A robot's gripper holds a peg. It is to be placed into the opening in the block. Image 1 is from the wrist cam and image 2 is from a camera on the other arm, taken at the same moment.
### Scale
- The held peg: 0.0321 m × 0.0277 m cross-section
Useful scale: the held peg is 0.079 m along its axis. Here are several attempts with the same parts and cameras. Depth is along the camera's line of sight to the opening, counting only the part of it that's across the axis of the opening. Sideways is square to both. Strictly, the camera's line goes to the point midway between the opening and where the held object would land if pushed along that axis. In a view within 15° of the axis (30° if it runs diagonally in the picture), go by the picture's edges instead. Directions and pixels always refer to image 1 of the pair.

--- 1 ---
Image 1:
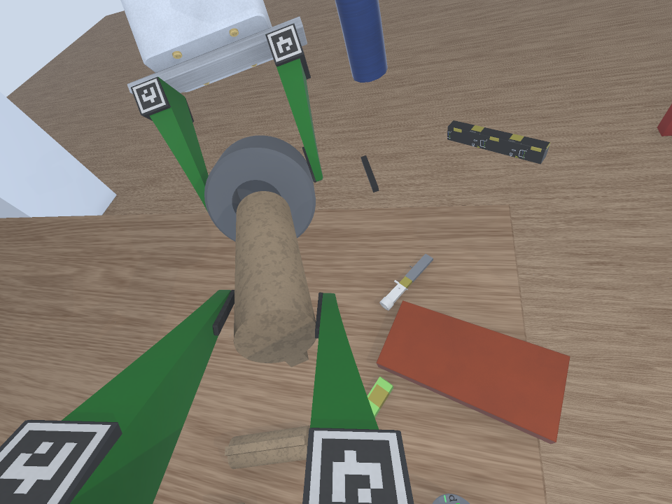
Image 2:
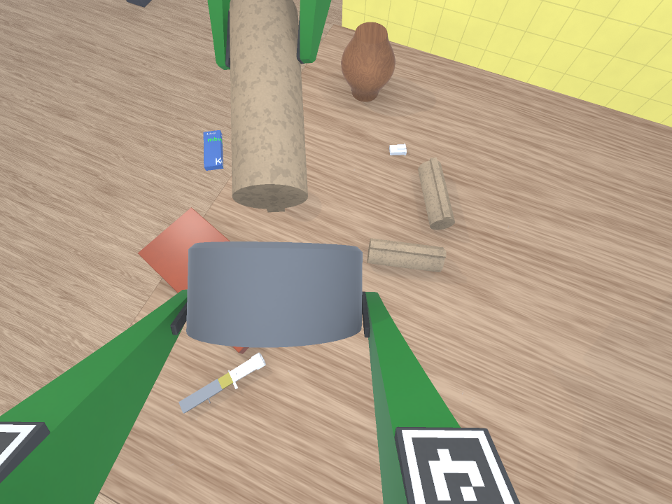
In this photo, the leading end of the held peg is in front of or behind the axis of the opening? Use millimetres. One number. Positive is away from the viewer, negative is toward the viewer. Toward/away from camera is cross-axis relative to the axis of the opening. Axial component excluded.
-2.8
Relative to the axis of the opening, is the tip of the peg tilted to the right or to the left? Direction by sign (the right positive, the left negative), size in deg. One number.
-8
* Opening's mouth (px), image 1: [257, 203]
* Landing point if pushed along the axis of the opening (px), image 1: [266, 201]
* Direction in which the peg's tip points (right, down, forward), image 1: [-0.22, -0.61, 0.76]

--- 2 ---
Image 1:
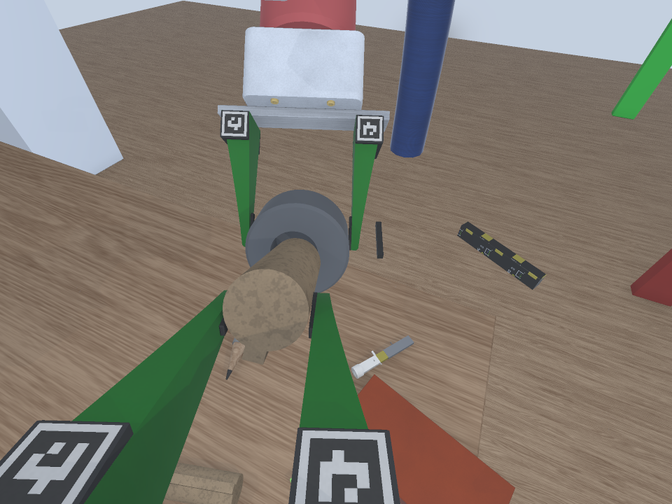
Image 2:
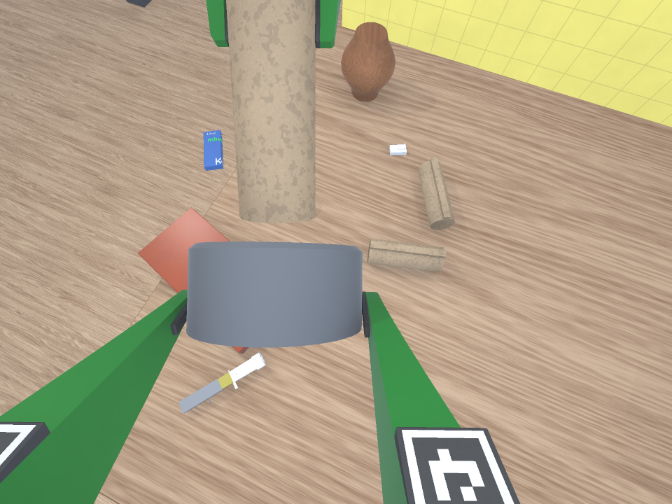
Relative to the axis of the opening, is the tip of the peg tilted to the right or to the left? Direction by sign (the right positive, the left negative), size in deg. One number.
4
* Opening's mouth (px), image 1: [294, 253]
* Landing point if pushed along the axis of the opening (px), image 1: [298, 253]
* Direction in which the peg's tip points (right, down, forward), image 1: [0.00, -0.16, 0.99]

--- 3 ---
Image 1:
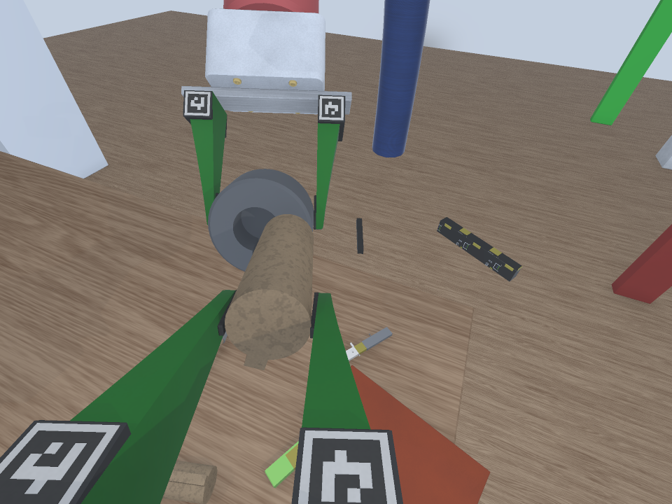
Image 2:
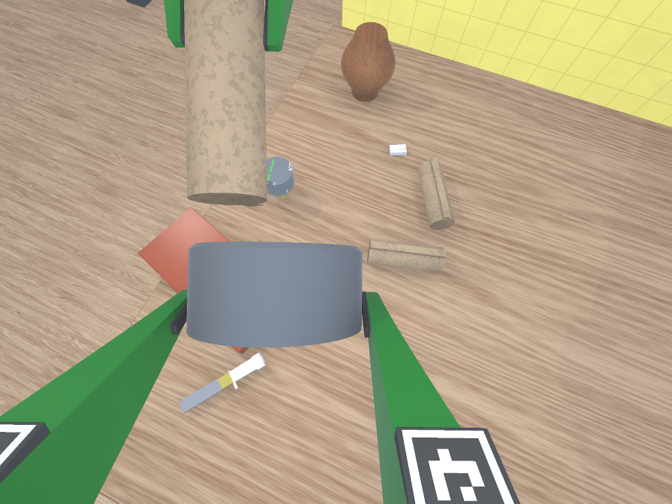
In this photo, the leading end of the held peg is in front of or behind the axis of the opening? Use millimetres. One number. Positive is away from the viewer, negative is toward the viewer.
-10.0
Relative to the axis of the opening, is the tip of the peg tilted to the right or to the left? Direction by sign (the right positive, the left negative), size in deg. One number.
-1
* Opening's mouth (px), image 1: [257, 230]
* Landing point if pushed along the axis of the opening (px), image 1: [291, 227]
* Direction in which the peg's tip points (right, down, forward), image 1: [-0.05, -0.40, 0.92]
